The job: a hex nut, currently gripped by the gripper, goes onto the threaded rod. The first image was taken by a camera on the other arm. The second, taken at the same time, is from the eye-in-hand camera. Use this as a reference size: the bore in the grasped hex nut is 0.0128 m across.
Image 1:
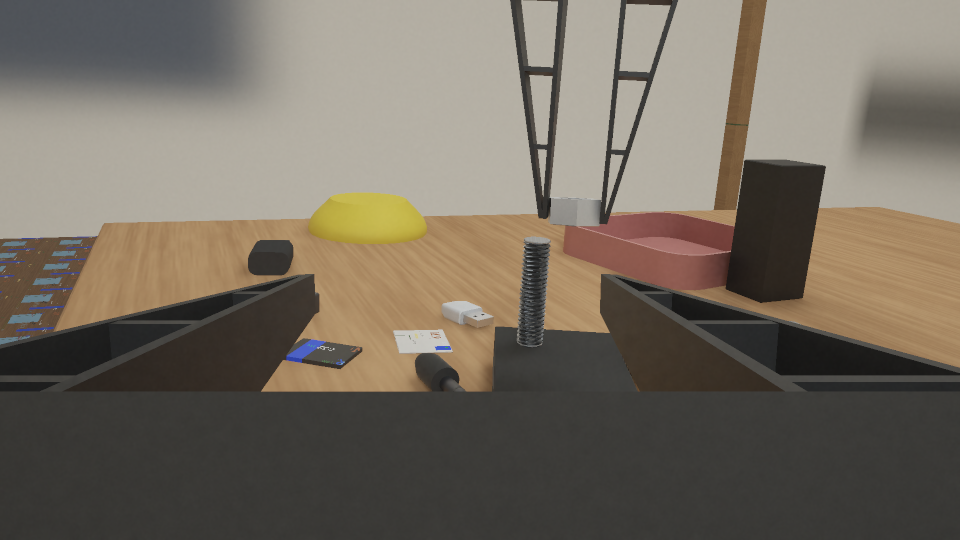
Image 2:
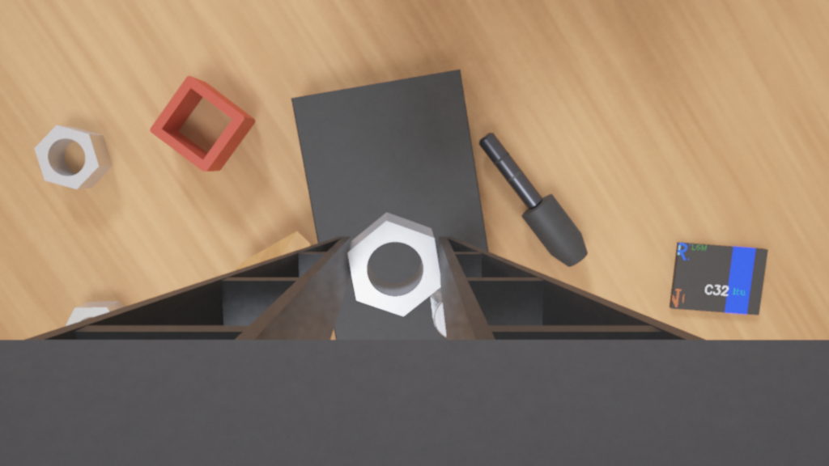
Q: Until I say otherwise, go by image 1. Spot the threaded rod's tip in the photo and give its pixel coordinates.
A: (537, 239)
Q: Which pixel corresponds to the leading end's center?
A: (573, 224)
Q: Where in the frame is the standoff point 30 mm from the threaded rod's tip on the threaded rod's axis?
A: (542, 168)
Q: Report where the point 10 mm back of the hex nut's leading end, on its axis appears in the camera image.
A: (574, 199)
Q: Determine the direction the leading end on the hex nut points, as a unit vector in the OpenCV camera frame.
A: [-0.04, 0.99, 0.14]
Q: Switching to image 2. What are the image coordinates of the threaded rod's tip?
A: (456, 318)
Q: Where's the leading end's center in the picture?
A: (394, 257)
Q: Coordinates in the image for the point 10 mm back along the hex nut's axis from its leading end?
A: (395, 269)
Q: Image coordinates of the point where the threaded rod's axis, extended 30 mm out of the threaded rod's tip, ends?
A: (465, 353)
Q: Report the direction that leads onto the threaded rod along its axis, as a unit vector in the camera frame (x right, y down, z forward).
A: [0.00, -0.11, 0.99]
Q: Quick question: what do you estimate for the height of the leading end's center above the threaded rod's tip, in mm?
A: 11.1
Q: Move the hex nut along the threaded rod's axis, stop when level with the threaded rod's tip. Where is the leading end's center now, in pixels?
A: (396, 250)
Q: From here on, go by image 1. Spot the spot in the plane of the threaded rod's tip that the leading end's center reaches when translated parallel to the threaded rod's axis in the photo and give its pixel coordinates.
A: (570, 251)
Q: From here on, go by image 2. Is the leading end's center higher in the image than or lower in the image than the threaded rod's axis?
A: higher
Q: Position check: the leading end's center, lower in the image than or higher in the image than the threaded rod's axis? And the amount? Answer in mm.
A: 17.5 mm higher
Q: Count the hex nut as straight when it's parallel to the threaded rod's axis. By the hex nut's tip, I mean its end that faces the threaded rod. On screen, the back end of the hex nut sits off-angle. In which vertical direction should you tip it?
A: Up
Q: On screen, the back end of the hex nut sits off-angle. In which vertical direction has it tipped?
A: Down
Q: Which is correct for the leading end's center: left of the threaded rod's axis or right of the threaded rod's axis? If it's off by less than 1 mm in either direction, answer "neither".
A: left
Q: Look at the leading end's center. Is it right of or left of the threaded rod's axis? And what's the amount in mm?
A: 15.4 mm left
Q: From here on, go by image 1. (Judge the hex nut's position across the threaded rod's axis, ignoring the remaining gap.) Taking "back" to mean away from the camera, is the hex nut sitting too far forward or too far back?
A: too far forward
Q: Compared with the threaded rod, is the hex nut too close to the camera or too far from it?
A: Too close
